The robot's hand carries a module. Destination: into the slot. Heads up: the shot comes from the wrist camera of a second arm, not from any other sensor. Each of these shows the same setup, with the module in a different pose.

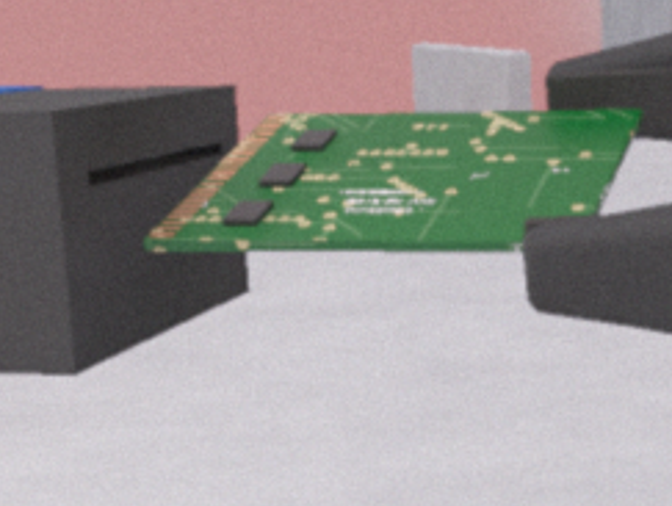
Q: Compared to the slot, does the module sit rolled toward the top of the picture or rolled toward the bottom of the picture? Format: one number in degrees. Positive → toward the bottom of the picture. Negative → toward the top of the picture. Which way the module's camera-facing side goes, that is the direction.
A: 16

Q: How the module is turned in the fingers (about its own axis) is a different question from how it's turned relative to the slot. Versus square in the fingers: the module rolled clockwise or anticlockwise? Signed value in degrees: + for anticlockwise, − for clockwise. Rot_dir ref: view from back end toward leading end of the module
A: -2

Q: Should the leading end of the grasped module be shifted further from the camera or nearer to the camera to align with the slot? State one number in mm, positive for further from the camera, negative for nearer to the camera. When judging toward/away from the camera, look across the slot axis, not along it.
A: 1.3

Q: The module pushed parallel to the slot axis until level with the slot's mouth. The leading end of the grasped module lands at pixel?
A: (160, 177)

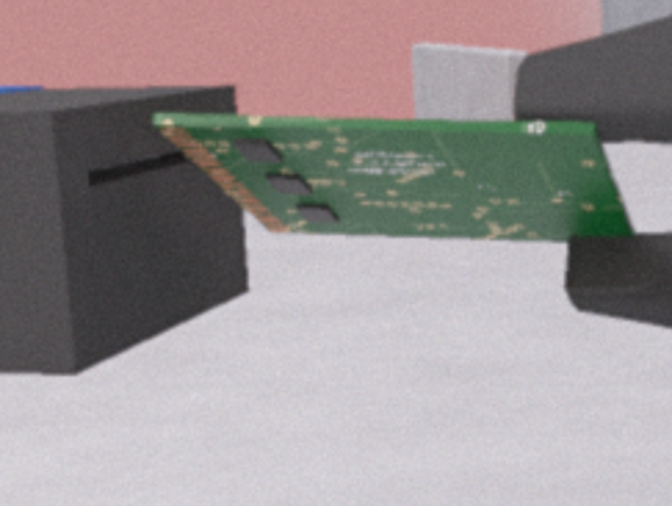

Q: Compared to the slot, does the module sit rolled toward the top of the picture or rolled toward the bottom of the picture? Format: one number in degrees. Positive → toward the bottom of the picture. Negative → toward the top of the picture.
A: -25

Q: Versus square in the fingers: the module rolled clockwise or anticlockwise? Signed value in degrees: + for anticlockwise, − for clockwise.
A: 16

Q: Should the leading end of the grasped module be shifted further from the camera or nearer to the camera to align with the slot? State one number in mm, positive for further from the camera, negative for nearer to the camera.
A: -1.5

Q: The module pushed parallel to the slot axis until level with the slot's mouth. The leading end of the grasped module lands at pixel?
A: (167, 179)

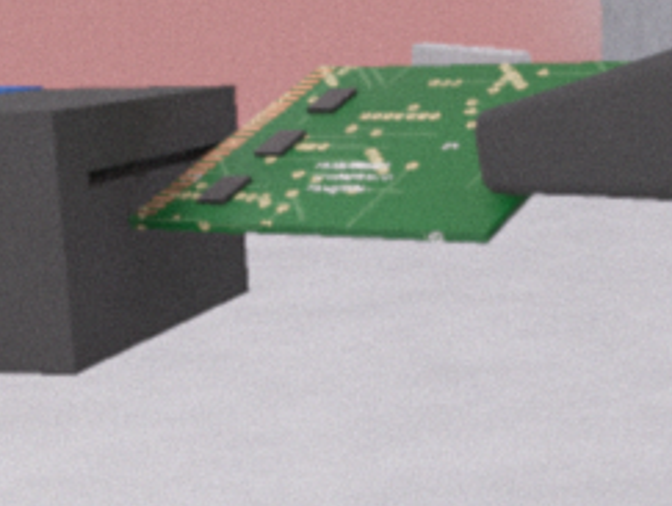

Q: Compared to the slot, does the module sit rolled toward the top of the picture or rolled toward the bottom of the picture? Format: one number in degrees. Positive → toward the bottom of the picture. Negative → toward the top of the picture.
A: 23

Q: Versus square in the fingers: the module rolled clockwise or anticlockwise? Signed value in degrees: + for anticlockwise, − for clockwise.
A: 23

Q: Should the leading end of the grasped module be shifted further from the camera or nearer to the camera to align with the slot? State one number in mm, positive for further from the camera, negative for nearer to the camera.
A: -5.8

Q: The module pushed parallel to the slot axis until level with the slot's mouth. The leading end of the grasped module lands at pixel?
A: (177, 143)

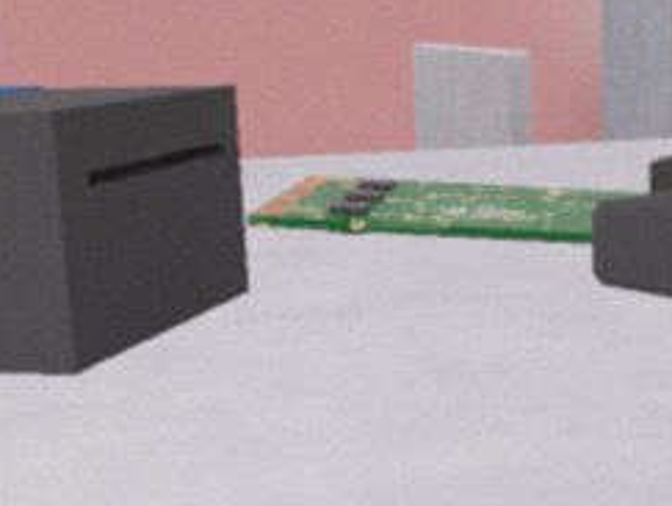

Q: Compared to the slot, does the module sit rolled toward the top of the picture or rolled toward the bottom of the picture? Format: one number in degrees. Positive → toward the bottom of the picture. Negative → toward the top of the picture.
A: 0

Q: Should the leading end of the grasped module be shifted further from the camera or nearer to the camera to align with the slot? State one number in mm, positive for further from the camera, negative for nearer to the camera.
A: 5.7

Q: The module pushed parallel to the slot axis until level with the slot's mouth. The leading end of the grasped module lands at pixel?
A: (148, 199)

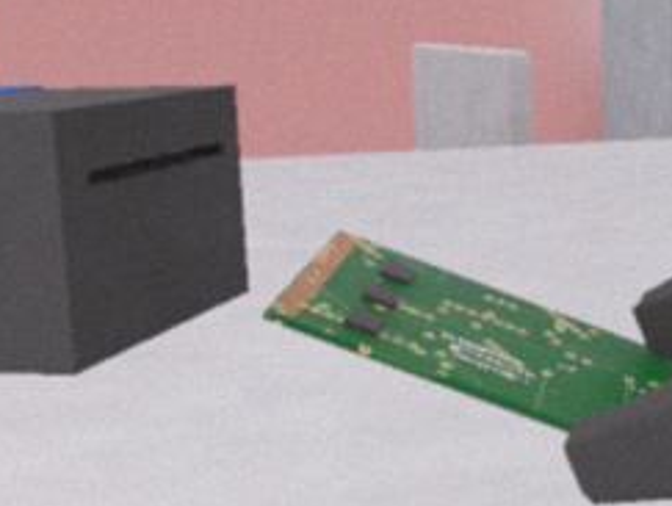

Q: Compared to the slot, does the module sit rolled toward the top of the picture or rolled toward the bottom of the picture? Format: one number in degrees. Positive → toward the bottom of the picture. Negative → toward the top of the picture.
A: 4

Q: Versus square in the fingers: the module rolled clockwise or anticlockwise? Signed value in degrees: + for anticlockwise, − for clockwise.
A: -7

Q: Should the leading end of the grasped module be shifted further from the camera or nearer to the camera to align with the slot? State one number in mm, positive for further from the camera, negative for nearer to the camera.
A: -1.1

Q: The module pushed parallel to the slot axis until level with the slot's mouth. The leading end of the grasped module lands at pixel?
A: (169, 269)

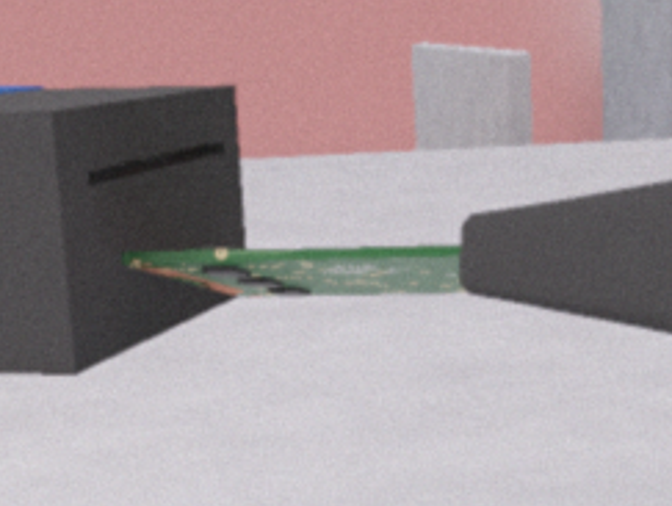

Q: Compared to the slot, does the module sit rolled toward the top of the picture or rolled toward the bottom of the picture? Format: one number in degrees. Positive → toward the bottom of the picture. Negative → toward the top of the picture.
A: -15

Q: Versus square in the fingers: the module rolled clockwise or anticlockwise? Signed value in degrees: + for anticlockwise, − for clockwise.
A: -3

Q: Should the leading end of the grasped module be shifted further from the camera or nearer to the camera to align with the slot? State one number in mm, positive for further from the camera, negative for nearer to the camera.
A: -3.8

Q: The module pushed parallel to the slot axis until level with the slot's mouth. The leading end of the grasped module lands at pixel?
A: (176, 277)

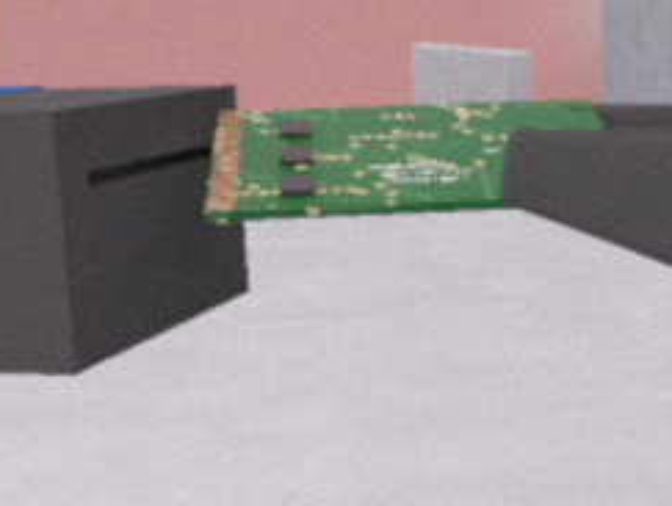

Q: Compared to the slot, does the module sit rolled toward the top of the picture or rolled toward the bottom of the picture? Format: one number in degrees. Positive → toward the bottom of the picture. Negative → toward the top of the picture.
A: 13

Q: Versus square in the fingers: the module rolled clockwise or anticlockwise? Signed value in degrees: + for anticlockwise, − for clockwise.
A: 13

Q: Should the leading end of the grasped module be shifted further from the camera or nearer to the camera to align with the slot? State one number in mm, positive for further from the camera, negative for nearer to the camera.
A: 0.0

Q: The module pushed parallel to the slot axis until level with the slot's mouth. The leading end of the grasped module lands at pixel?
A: (163, 162)

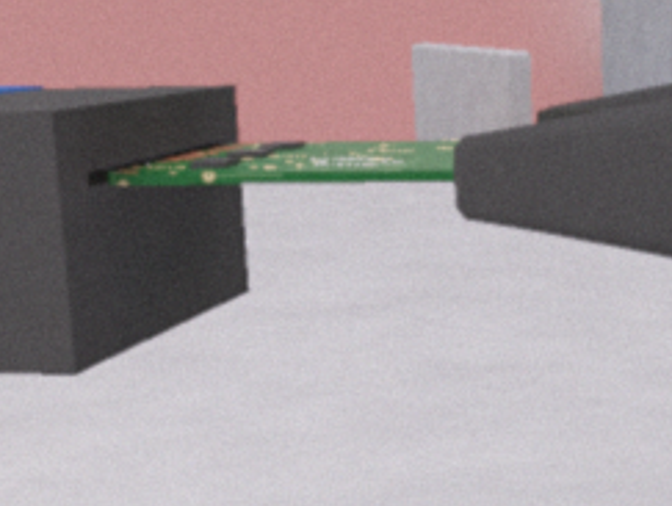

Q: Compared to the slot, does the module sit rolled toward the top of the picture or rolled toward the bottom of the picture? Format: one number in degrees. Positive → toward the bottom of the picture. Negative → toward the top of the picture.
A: 0

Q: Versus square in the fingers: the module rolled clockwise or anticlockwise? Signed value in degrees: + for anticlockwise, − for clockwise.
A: 0

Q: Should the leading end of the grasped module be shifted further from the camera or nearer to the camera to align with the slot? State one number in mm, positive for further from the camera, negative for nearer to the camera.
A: 0.0

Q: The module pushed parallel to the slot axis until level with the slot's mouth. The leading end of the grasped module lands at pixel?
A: (163, 162)
